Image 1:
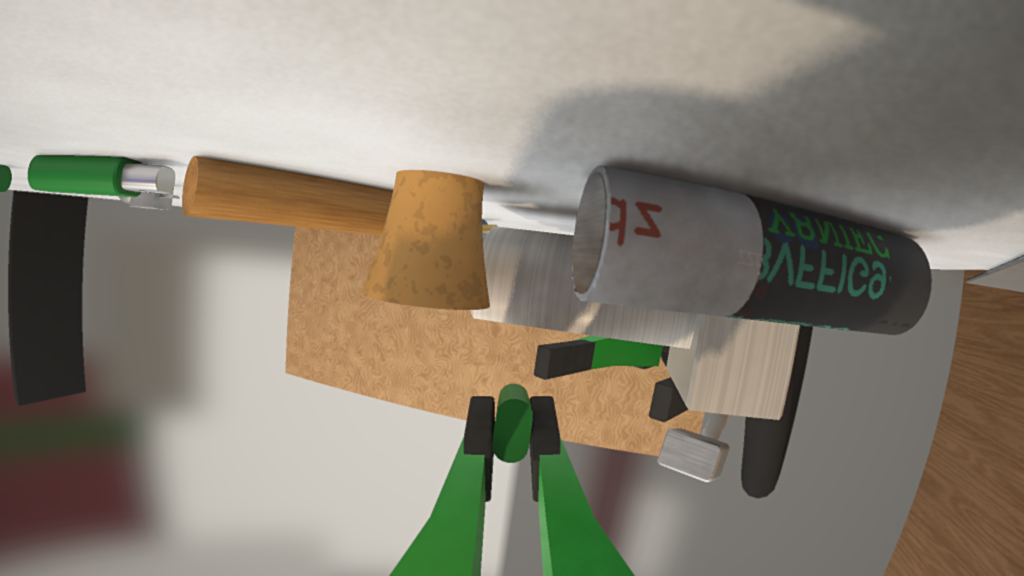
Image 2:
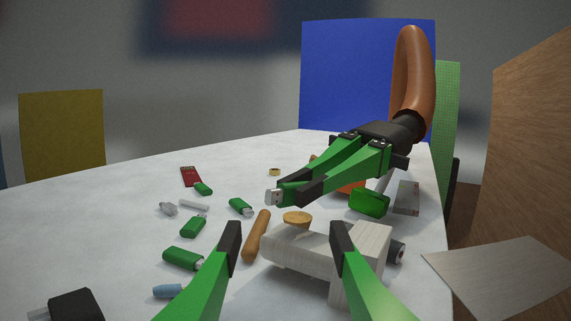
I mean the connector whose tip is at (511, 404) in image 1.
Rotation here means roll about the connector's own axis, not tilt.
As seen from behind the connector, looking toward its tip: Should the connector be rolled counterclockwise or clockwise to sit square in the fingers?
Counterclockwise
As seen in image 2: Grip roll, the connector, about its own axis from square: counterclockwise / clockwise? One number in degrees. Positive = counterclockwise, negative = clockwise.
+7
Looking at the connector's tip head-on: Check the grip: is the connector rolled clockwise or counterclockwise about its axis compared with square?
Counterclockwise
